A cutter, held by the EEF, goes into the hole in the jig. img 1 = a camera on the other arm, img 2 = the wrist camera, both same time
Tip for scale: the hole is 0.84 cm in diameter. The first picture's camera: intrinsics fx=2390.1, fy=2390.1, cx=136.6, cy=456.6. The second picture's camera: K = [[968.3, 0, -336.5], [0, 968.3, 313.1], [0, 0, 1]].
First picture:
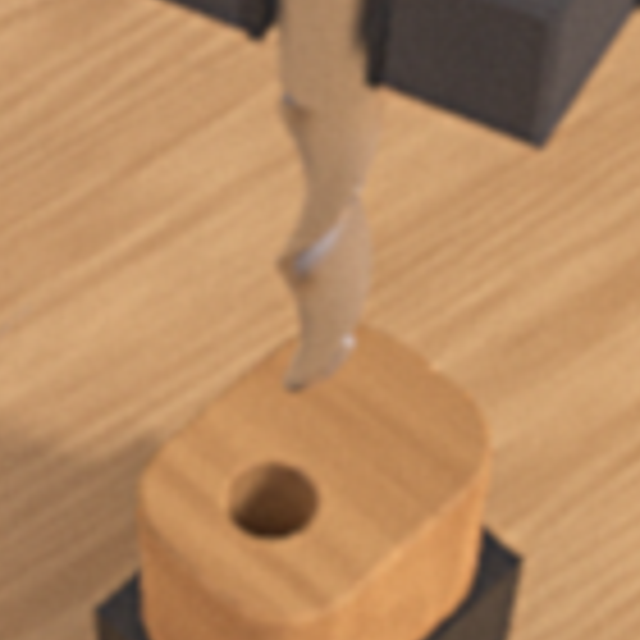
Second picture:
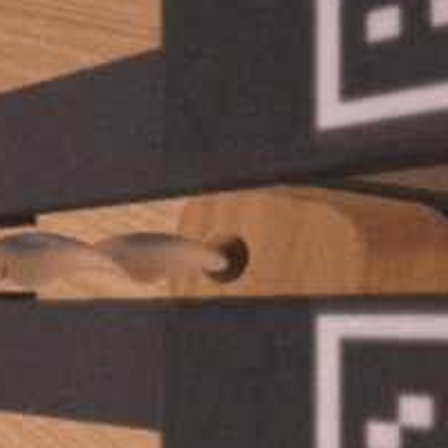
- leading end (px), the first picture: [318, 362]
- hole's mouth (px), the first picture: [271, 499]
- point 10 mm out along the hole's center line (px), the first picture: [272, 438]
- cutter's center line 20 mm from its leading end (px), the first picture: [324, 228]
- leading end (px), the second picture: [205, 257]
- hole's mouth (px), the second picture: [223, 257]
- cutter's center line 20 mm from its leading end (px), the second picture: [99, 259]
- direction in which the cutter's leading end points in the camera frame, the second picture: [0.94, -0.03, 0.33]
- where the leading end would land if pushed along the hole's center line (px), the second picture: [265, 257]
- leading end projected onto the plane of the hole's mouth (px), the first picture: [314, 443]
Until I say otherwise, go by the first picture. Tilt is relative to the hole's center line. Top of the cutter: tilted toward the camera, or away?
Toward
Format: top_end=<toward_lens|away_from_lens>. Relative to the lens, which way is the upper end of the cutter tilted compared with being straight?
top_end=toward_lens
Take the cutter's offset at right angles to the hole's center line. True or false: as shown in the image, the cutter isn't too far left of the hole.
True
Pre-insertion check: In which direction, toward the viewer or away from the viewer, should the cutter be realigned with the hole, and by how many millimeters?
Toward the viewer, 6.1 mm
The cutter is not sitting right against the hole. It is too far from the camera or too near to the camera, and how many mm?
Too far from the camera, by 6.1 mm.
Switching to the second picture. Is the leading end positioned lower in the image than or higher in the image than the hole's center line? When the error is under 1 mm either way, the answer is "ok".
ok
